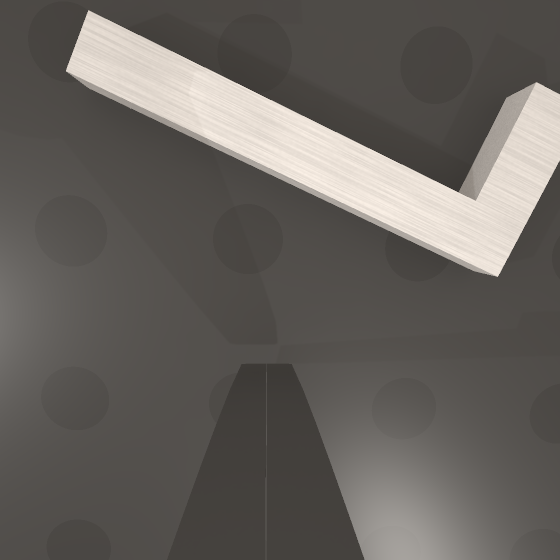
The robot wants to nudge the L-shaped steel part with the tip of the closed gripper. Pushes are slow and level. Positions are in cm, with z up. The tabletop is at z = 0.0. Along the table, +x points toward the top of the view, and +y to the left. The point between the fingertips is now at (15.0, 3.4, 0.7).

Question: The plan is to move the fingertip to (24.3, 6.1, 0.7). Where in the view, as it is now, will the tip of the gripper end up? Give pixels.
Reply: (159, 31)

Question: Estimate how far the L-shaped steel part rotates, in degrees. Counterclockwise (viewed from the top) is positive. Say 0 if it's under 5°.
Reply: -16
